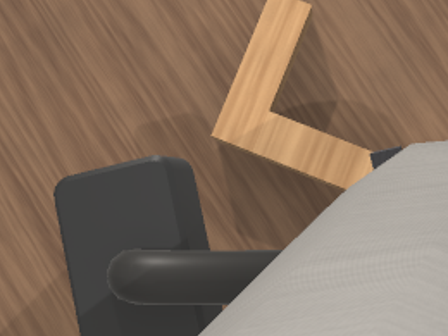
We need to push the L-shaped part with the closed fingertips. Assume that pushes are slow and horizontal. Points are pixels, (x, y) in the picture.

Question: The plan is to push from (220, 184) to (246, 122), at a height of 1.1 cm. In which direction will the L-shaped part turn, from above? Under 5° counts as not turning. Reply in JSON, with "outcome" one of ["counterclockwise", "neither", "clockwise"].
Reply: {"outcome": "clockwise"}
